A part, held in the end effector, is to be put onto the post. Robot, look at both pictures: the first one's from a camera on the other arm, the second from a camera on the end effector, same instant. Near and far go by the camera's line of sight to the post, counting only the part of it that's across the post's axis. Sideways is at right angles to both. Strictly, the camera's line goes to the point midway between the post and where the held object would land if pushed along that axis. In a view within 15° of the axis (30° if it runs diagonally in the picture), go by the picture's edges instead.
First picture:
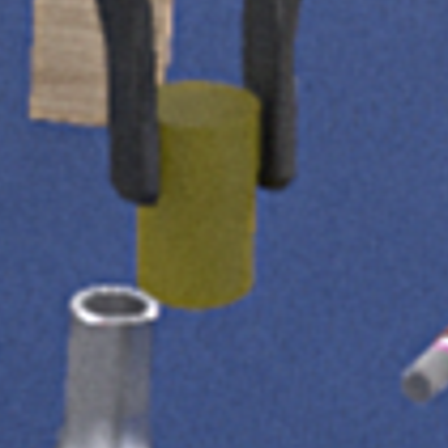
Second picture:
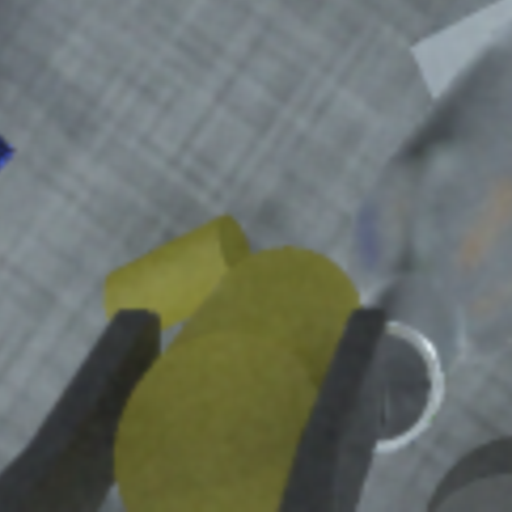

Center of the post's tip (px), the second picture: (381, 387)
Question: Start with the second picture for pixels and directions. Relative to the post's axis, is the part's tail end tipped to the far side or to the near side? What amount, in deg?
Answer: 5 degrees to the near side
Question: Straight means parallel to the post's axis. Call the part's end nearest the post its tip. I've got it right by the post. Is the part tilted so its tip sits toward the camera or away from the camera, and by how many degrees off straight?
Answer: Tip away from the camera, 5°
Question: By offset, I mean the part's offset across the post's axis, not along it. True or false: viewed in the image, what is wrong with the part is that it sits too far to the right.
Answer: False
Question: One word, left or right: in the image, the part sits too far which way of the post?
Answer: left
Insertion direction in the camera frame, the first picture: [-0.08, 0.94, 0.32]
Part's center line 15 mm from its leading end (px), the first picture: (196, 174)
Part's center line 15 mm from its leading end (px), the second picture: (246, 397)
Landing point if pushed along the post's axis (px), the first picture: (191, 314)
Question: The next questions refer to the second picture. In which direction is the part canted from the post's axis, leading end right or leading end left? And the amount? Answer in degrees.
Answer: 3 degrees left
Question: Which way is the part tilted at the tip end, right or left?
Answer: Left
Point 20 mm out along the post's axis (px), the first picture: (124, 156)
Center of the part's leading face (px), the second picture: (281, 336)
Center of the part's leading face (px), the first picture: (194, 282)
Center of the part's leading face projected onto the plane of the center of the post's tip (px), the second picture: (294, 318)
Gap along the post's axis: 4.4 mm
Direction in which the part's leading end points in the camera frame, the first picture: [-0.02, 0.91, 0.41]
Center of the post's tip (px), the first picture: (114, 304)
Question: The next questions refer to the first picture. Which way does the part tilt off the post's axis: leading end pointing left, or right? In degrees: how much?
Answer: 3 degrees right
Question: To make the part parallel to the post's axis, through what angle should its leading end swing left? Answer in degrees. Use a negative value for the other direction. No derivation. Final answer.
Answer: 3
